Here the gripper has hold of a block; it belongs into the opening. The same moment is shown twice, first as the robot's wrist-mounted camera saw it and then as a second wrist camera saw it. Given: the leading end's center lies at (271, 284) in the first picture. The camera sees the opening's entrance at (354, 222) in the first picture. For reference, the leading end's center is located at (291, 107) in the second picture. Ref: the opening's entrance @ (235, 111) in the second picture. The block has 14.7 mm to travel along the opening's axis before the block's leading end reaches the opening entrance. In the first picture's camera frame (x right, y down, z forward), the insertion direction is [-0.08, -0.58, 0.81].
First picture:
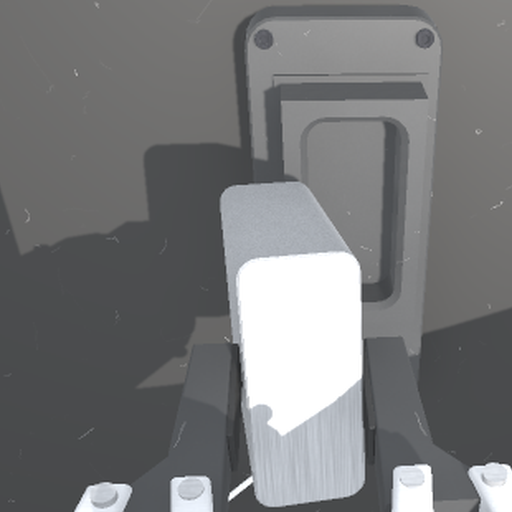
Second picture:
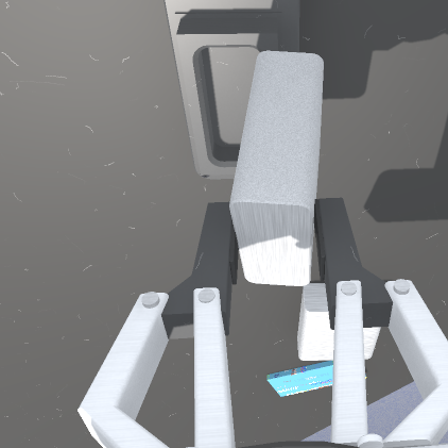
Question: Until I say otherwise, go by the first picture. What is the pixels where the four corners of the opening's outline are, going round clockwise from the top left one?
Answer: (306, 125), (402, 123), (394, 304), (311, 307)
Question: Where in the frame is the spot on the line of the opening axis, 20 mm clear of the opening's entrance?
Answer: (359, 256)
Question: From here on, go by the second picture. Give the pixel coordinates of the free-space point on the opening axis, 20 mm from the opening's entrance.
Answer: (233, 139)
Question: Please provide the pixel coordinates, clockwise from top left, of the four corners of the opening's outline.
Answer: (195, 49), (261, 49), (267, 162), (212, 164)
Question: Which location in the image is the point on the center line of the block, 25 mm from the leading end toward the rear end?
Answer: (285, 155)
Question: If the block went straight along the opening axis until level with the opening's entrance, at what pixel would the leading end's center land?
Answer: (290, 88)
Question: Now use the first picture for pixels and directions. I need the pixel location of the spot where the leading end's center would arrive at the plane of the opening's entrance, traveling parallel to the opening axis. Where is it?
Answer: (272, 258)
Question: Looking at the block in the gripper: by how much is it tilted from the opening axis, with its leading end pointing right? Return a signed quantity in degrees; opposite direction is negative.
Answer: -7.9
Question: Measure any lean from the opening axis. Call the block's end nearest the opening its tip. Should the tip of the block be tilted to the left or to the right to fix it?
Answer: The tip should be tilted to the right.
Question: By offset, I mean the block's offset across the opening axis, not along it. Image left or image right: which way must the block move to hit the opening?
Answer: Image right
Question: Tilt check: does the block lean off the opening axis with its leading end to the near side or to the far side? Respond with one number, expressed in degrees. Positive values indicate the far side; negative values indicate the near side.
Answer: 12.4
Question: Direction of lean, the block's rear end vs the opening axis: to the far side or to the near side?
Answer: Near side
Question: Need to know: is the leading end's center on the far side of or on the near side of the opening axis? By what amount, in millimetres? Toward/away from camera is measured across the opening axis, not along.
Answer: 11 mm to the far side
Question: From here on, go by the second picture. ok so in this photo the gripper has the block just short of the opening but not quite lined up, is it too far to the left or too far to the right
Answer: too far to the right
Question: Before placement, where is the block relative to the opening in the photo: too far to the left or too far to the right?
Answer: It's too far to the right.
